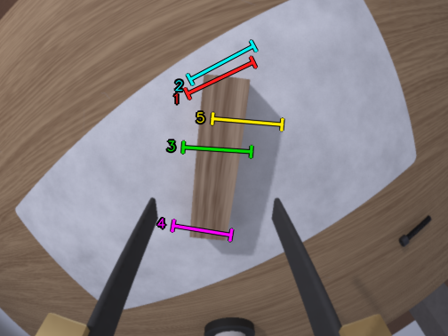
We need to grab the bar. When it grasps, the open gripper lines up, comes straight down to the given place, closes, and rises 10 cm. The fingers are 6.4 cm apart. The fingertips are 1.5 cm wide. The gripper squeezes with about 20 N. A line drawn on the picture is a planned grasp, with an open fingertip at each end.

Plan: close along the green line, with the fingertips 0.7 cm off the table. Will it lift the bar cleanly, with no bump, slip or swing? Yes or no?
Yes
